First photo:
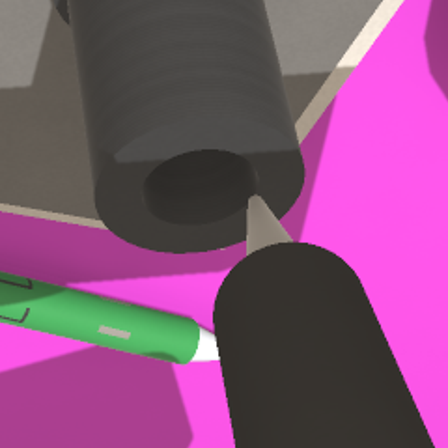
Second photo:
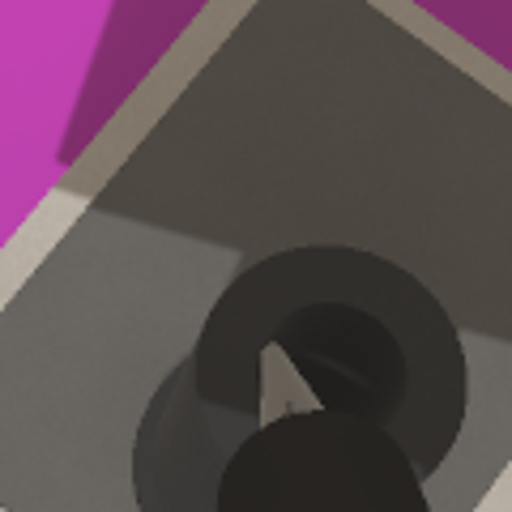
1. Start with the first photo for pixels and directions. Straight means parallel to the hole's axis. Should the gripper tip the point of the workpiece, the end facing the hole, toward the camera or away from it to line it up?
Toward the camera
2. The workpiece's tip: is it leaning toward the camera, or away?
away
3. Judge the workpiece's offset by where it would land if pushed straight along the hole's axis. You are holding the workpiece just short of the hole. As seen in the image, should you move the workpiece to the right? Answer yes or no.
No
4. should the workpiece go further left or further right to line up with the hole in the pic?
further left
